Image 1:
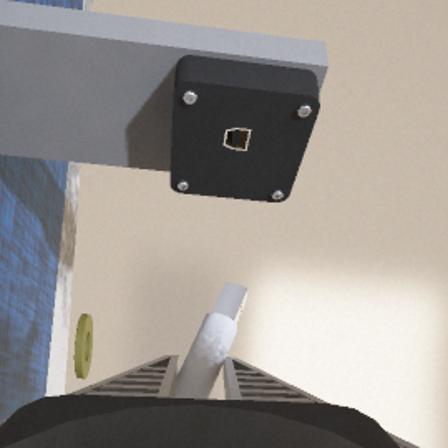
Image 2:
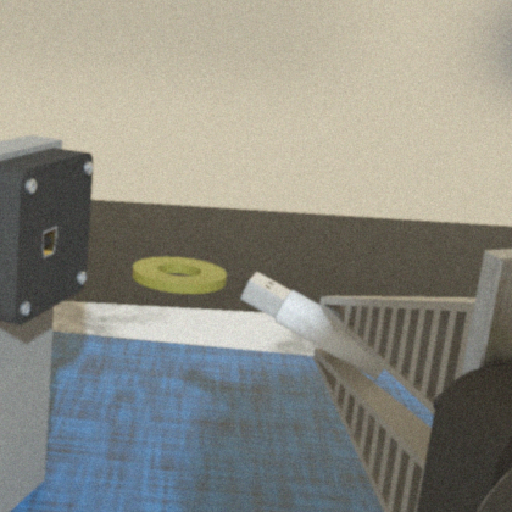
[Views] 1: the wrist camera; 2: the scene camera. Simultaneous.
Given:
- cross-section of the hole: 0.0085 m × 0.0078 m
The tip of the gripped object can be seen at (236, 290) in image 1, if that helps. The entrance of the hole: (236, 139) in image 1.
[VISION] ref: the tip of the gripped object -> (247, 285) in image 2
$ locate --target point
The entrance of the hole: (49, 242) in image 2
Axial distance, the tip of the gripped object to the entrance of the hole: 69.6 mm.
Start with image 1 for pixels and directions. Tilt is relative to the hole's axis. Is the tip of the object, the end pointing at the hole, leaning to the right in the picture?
Yes
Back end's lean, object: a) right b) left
b
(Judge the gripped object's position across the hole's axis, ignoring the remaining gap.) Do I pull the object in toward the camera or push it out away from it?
Push it out away from the camera, 4.3 mm.
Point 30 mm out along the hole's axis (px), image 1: (236, 200)
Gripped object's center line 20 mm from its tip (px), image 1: (211, 345)
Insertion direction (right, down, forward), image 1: [0.02, -0.90, 0.44]
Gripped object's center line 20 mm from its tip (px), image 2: (306, 319)
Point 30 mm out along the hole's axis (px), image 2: (132, 257)
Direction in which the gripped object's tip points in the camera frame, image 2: [-0.84, -0.49, 0.22]
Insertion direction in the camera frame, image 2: [-0.92, -0.17, 0.36]
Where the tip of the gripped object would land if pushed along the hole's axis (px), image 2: (43, 247)
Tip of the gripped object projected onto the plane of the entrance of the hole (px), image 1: (236, 129)
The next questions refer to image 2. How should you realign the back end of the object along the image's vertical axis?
Tilt it up
